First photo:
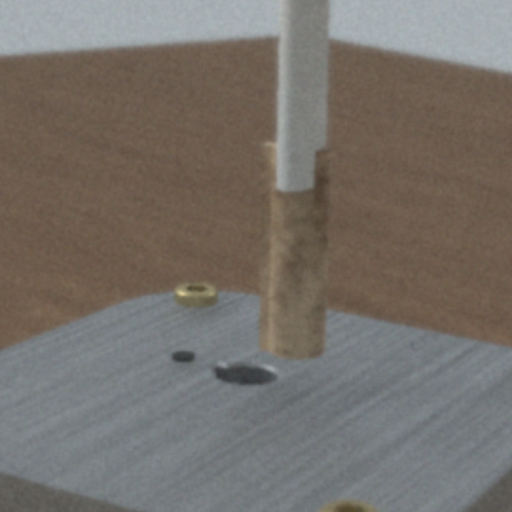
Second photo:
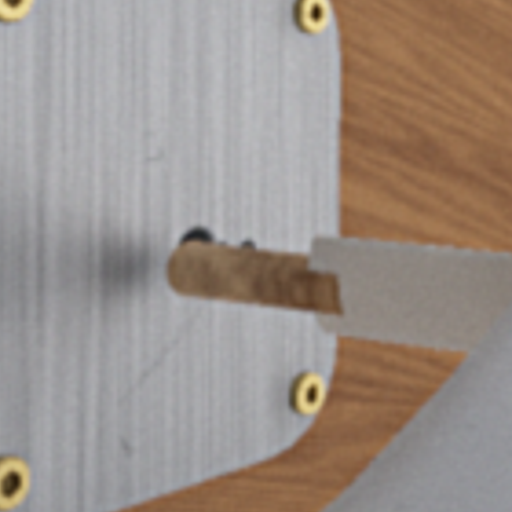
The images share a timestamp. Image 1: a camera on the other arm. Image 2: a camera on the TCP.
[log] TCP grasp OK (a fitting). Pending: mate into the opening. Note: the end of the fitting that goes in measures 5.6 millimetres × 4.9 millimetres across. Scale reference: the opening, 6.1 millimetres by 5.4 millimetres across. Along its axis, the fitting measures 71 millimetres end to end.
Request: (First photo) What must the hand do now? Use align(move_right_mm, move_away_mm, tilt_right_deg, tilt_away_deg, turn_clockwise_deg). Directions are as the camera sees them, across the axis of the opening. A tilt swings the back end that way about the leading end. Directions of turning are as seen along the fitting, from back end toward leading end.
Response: align(-4.2, 2.1, 1, -2, 14)
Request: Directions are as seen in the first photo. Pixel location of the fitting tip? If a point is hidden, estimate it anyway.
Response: (297,351)
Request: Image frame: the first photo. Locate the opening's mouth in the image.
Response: (247,373)
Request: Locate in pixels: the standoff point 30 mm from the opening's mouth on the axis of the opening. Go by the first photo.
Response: (261,27)
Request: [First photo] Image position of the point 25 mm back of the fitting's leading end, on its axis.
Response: (304,58)
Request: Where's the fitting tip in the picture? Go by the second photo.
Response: (184,268)
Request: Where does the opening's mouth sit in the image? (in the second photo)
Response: (197,257)
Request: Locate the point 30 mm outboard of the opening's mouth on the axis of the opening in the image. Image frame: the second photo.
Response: (475,286)
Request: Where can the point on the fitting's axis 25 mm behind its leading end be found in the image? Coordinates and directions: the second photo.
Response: (427,296)
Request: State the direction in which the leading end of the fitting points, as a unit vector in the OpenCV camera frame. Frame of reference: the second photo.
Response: [-0.90, -0.04, 0.44]
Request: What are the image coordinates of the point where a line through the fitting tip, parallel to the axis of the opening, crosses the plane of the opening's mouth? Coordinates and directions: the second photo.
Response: (160,266)
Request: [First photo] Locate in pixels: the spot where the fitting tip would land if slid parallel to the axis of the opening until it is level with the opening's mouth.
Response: (295,383)
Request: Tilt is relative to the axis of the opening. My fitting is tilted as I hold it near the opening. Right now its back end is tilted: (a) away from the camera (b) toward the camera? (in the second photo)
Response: a
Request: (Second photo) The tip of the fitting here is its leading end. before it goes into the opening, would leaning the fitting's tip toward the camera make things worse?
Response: yes
